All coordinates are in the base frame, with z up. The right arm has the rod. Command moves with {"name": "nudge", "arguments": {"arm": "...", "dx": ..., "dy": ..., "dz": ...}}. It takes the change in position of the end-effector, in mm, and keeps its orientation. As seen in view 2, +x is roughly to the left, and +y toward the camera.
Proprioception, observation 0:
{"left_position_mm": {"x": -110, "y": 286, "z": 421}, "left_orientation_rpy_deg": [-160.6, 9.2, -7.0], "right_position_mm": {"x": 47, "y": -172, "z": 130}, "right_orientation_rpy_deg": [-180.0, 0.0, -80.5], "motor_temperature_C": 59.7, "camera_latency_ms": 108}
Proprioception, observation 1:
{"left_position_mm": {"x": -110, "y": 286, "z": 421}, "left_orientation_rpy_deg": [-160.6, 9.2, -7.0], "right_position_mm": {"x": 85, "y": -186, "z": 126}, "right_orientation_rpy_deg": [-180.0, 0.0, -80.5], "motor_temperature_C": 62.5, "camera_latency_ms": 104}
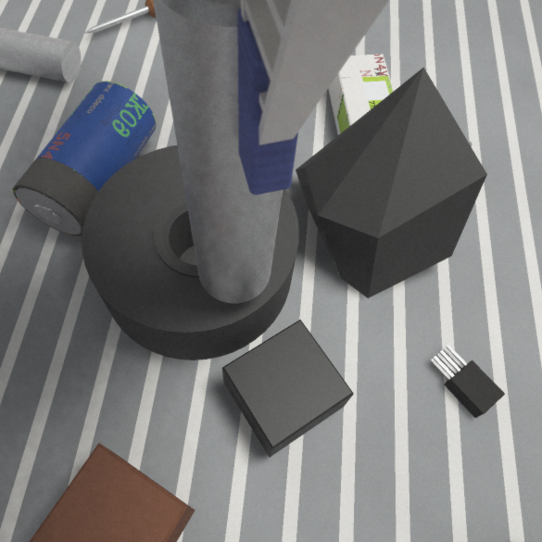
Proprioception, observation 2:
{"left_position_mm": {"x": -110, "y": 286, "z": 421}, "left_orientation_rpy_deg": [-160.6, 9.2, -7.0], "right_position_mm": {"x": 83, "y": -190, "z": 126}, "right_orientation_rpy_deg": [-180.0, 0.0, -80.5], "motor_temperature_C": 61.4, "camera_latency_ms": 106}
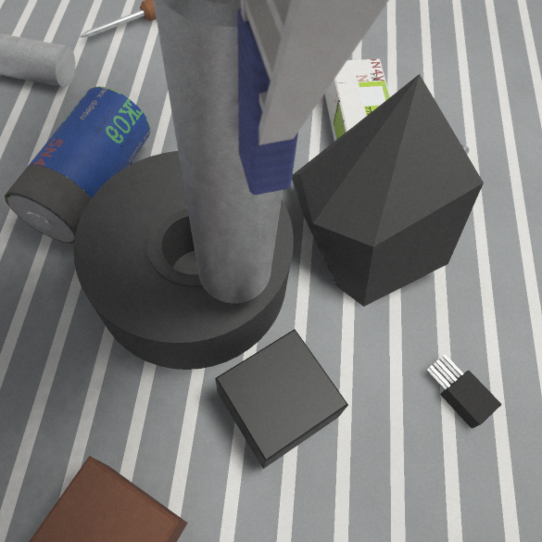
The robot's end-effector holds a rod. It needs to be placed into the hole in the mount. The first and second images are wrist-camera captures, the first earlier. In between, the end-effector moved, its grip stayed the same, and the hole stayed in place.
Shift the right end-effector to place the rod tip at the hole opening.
{"name": "nudge", "arguments": {"arm": "right", "dx": 13, "dy": -16, "dz": -8}}
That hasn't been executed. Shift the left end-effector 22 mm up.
{"name": "nudge", "arguments": {"arm": "left", "dx": 0, "dy": 0, "dz": 22}}
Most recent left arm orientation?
[-160.6, 9.2, -7.0]
